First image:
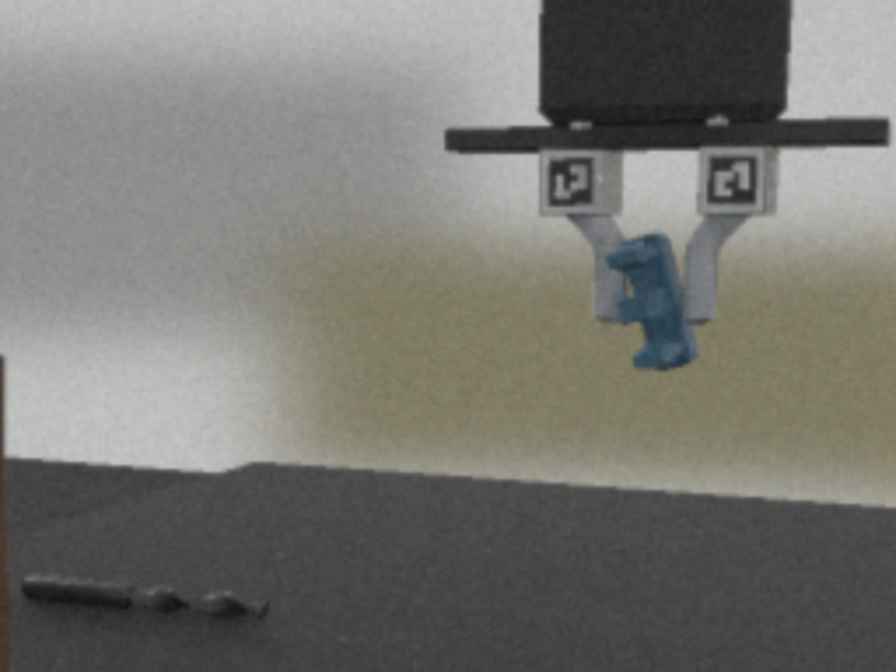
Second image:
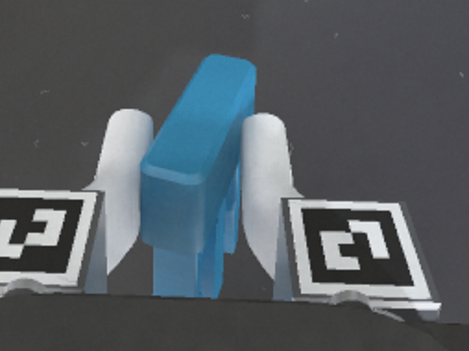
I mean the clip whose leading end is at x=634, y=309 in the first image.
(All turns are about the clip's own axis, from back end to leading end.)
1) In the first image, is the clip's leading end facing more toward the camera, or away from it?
Toward

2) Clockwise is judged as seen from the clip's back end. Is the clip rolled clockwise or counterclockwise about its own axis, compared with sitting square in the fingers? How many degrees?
17° clockwise

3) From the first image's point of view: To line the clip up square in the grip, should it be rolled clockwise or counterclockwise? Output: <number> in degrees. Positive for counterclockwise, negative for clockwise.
-17

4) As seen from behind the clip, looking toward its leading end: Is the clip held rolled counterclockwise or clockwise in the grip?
Clockwise

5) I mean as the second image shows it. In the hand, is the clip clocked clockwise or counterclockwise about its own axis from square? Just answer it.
Clockwise
